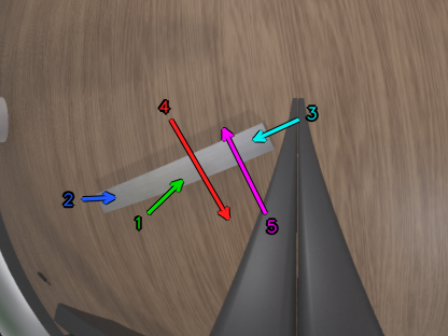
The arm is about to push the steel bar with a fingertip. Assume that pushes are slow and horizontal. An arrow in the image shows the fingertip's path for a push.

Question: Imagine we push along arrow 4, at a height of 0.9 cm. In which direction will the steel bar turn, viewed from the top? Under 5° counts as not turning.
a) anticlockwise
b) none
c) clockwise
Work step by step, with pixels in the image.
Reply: The push goes from (171, 120) to (227, 217).
In the image, it goes mostly down.
The center of mass is at (168, 177).
The push's line passes right of the center of mass.
Pushing down, right of the center of mass, turns it clockwise.
Answer: c
